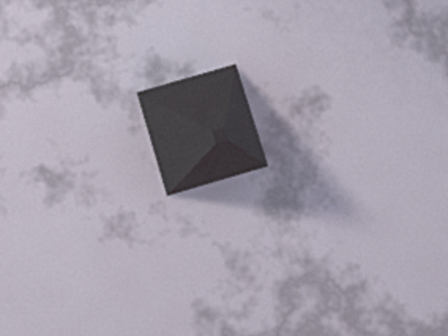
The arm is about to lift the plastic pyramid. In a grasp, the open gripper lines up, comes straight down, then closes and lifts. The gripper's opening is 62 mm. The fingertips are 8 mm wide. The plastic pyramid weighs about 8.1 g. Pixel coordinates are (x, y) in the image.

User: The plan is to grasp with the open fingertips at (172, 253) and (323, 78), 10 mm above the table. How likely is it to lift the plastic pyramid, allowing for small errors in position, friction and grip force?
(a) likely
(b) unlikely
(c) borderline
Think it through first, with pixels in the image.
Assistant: Way in: clear.
The fingers overlap it by 5 mm from their tips.
They meet a corner or a slope.
That's too steep for friction to hold.
Answer: b
